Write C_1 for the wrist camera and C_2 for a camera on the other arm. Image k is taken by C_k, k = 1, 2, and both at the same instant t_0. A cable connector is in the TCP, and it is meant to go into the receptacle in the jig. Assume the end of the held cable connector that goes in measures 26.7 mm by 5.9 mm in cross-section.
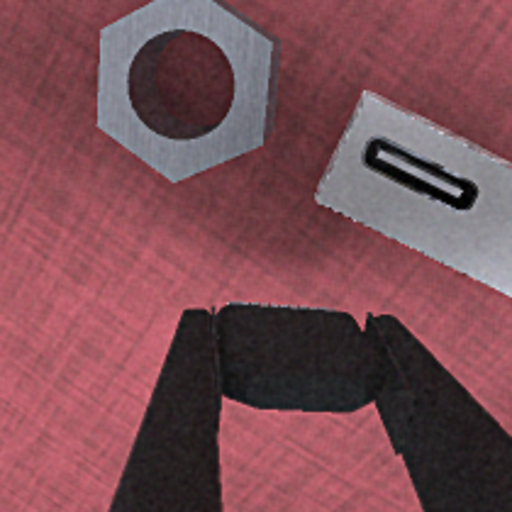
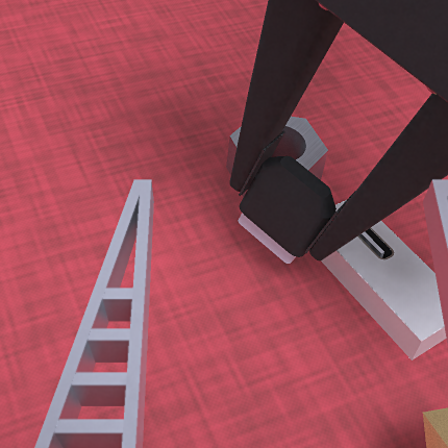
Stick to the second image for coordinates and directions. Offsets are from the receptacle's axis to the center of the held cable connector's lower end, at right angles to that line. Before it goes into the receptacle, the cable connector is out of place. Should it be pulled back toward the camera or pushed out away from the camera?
Pushed out
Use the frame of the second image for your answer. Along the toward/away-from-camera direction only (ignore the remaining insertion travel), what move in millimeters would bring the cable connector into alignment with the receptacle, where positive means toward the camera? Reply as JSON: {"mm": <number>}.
{"mm": -23.7}
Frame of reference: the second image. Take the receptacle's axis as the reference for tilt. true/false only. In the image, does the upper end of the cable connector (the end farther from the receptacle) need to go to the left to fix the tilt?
true
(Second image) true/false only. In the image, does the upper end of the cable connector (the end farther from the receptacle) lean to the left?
false
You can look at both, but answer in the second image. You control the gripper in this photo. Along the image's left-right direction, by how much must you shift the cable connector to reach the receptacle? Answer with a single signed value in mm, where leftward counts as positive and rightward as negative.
-37.8 mm
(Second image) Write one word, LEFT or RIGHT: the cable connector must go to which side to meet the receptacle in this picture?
RIGHT
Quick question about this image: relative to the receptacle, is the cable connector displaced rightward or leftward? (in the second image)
It's displaced leftward.
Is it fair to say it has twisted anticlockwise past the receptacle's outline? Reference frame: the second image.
Yes
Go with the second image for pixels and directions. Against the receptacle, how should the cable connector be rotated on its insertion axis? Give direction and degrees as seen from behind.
Clockwise 18.2°
